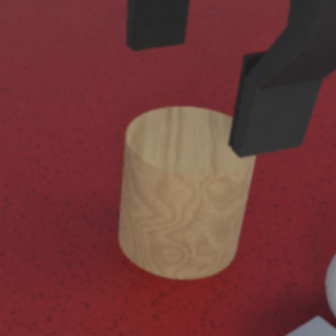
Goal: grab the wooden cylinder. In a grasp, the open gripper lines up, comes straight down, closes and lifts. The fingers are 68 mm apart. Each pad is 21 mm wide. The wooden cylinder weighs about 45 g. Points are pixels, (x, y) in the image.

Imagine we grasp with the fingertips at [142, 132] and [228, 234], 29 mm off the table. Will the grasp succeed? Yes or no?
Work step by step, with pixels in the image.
Way in: clear.
The fingers overlap it by 17 mm from their tips.
Width at the pads: 45 mm
Once gripped, the pads press on it head-on.
Weight: about 45 g
Center of mass: [183, 191], 1 mm horizontally from the middle of where it's gripped
The pads can hold that.
Answer: Yes
